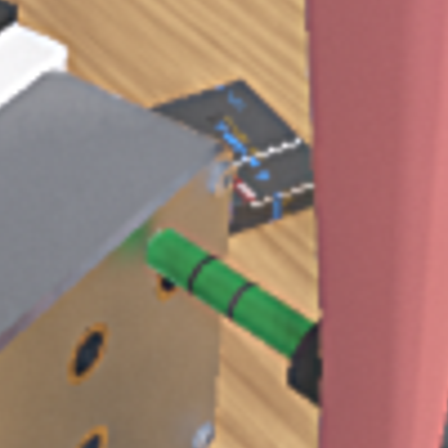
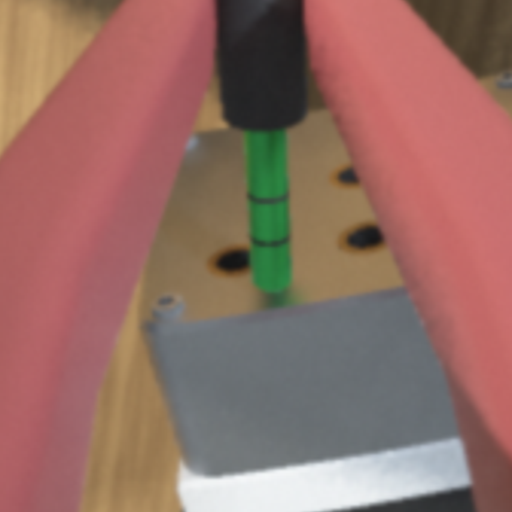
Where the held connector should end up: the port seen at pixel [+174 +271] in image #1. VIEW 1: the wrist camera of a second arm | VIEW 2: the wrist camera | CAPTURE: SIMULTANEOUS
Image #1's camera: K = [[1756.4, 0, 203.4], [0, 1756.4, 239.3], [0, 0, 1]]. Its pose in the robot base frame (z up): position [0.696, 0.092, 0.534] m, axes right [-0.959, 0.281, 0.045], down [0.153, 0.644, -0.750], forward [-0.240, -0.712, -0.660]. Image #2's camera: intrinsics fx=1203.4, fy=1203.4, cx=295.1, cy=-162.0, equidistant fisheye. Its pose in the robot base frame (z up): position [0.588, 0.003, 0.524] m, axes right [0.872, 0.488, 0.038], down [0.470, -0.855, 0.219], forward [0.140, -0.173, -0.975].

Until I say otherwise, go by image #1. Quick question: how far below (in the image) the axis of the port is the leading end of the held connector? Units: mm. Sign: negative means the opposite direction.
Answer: -2.3

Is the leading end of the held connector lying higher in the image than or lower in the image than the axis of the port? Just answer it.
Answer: higher

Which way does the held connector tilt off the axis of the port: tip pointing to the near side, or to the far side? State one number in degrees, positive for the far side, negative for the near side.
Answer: +6

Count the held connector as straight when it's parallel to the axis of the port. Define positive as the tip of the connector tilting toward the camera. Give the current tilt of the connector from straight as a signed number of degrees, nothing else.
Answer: -6

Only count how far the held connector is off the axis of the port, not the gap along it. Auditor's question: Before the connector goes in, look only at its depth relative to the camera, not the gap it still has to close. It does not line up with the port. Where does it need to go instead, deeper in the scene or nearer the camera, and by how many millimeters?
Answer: Deeper in the scene, 11.1 mm

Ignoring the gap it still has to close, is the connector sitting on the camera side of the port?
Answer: Yes

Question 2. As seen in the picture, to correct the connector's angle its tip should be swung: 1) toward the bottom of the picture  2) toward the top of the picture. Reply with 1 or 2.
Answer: 1

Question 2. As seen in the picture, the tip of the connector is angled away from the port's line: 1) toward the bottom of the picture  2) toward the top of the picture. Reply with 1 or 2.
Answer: 2
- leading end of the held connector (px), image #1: (156, 244)
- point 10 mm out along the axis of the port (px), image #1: (230, 298)
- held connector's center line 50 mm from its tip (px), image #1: (434, 428)
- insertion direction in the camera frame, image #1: [-0.83, -0.40, 0.39]
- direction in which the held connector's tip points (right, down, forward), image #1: [-0.73, -0.48, 0.48]
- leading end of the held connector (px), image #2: (272, 284)
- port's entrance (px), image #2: (236, 260)
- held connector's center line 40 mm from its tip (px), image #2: (261, 49)
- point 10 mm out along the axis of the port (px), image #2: (223, 209)
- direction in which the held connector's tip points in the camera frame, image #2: [0.03, 0.98, 0.22]
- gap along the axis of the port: 0.5 mm
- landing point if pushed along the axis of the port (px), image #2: (272, 287)
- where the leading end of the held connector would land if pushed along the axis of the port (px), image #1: (153, 243)
